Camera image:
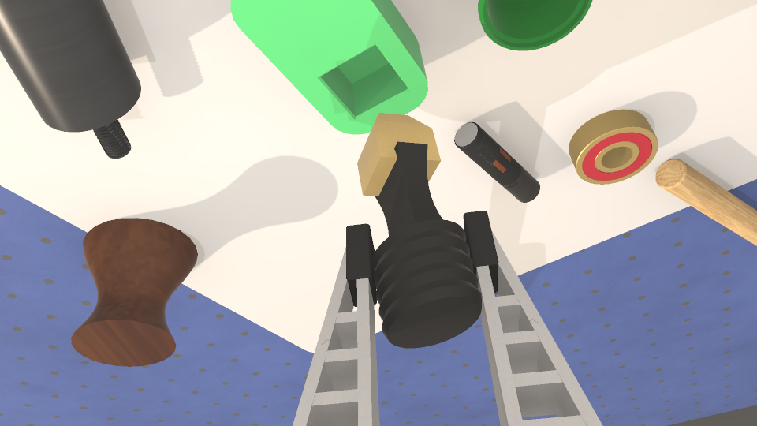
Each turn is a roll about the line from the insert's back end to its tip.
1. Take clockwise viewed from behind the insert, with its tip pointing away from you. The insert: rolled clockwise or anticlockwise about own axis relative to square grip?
Clockwise
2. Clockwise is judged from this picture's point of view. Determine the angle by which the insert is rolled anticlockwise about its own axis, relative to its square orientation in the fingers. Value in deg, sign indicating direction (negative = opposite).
-24
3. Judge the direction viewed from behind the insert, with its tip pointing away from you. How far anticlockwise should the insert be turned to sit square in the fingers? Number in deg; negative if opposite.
+24
